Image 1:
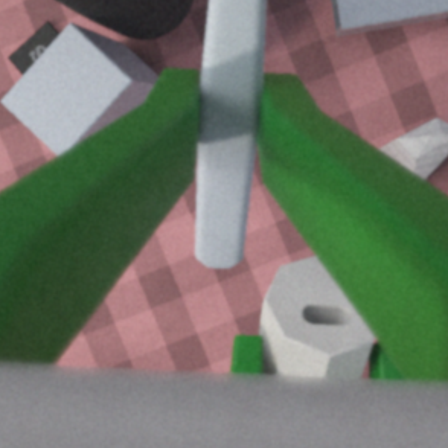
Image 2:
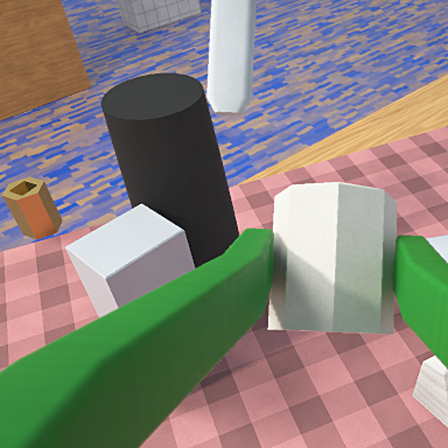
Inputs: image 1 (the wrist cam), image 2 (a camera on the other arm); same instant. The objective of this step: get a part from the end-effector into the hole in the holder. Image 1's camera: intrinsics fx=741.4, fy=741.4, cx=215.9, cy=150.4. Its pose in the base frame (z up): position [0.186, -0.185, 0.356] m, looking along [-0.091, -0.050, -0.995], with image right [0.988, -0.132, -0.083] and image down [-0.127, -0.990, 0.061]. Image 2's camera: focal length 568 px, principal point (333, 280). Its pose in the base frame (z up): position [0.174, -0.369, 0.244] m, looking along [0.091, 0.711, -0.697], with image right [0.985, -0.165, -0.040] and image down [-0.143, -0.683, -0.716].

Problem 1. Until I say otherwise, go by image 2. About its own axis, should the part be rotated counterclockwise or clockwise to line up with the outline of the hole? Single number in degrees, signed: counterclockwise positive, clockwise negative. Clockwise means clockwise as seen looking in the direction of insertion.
1

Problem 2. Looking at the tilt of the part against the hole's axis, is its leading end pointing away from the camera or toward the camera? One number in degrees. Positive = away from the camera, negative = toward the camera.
4

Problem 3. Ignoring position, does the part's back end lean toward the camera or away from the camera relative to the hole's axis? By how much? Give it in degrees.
4 degrees toward
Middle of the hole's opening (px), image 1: (326, 314)
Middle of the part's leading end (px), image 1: (218, 263)
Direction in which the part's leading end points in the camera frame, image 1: [-0.04, 0.67, 0.74]
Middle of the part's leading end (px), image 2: (228, 113)
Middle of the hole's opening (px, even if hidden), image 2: (337, 194)
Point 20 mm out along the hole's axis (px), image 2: (340, 122)
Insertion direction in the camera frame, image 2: [-0.04, 0.99, -0.10]
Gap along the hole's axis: 20.9 mm
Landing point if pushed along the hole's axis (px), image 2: (224, 188)
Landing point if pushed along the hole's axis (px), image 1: (215, 310)
